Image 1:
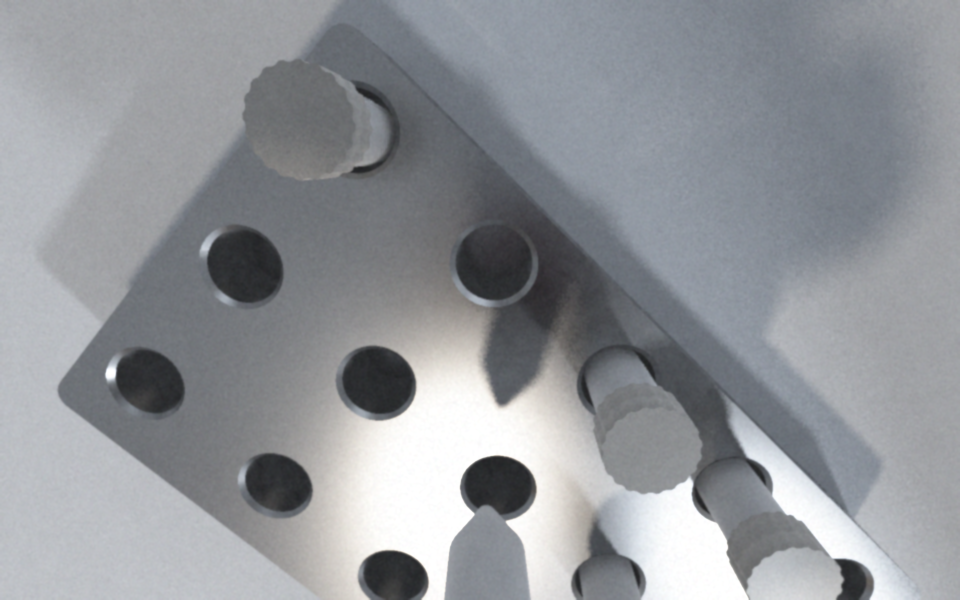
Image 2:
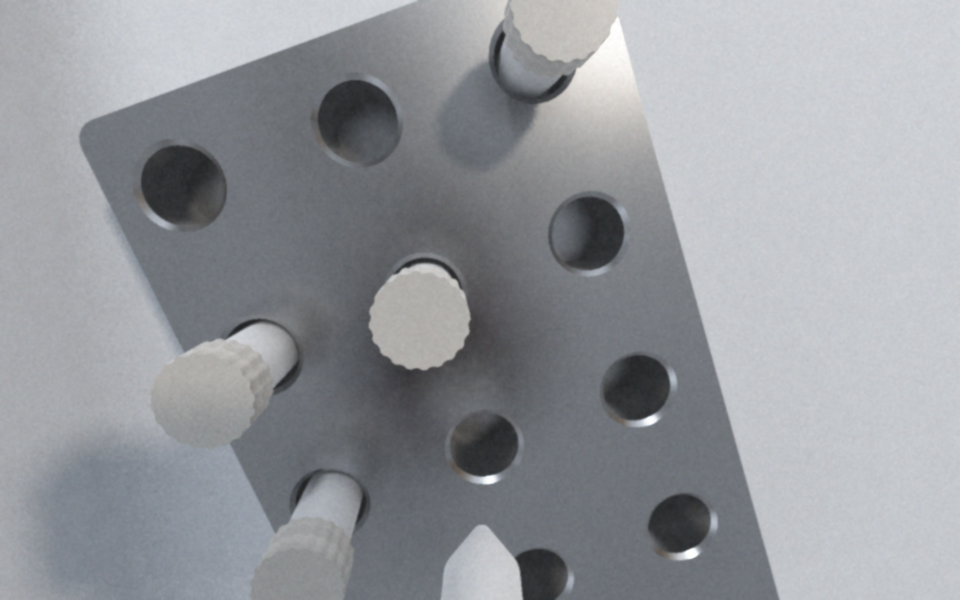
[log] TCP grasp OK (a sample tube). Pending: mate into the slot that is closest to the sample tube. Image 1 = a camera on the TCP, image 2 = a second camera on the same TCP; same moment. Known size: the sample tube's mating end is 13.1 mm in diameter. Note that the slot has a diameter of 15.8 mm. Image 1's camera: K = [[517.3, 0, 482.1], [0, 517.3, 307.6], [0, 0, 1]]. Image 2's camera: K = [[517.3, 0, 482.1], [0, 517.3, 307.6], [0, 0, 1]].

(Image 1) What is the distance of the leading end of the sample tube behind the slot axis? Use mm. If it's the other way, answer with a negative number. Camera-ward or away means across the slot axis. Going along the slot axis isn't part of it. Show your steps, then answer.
Image 1: tip at [486, 512], slot at [497, 489]
Image 2: tip at [481, 532], slot at [484, 447]
Let g be the gap along the axis, d the offset away from image 1's camera, and s the offset to the right in image 1
s ≈ -2.2 mm
In image 1 it looks 4.4 mm out along the axis: 0.58 g + 0.81 d + 0.01 s = 4.4
In image 2 it looks 15.5 mm out along the axis: 0.44 g - 0.7 d - 0.56 s = 15.5
Solving: g = 19.2 mm, d = -8.3 mm
=> -8.3

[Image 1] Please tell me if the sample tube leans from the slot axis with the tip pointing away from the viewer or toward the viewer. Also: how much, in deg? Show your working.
Tip at [486, 512]
10 mm back along its center line: [486, 547]
If it were straight, that would be at [483, 551]
The difference has a component of 3.1 px toward the viewer
At about 4.82 px/mm, that's 3.1 / 4.82 = 0.6 mm
Its tail end leans asin(0.6 / 10) = 3° that way, so its tip points away from the viewer
=> away, 3 degrees

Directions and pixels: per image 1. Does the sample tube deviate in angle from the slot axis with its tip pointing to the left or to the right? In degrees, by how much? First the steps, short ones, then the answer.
Tip at [486, 512]
10 mm back along its center line: [486, 547]
If it were straight, that would be at [483, 551]
The difference has a component of 2.9 px to the right
At about 5.81 px/mm, that's 2.9 / 5.81 = 0.5 mm
Its tail end leans asin(0.5 / 10) = 3° that way, so its tip points to the left
=> left, 3 degrees
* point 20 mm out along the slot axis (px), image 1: [495, 552]
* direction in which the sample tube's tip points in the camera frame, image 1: [0.00, -0.22, 0.98]
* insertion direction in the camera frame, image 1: [0.05, -0.28, 0.96]
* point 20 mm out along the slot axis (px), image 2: [493, 494]
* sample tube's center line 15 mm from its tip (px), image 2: [481, 590]
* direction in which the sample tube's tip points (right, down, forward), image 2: [0.00, -0.22, 0.98]
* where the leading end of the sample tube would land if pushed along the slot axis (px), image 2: [475, 481]
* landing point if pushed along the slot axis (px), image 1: [490, 457]

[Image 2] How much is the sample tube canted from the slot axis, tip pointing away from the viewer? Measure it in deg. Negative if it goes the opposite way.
-1
